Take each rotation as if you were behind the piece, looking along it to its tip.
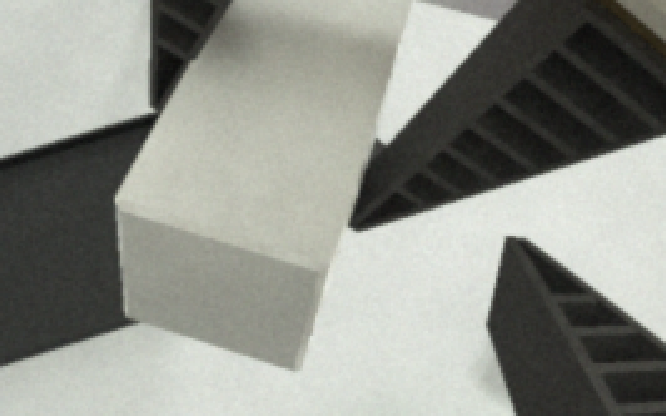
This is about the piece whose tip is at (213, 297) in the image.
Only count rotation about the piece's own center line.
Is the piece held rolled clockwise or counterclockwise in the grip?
clockwise

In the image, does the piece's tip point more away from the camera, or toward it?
toward
